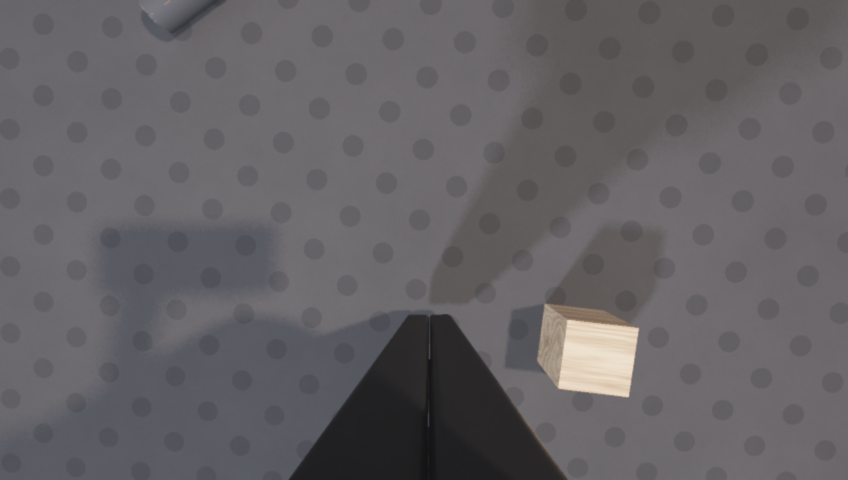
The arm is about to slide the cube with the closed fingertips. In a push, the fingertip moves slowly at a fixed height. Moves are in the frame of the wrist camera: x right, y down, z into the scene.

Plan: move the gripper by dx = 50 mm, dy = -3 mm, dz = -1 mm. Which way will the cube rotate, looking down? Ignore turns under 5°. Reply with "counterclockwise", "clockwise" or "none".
clockwise

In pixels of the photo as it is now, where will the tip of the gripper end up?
(569, 318)

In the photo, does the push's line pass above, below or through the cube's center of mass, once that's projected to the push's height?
Above it
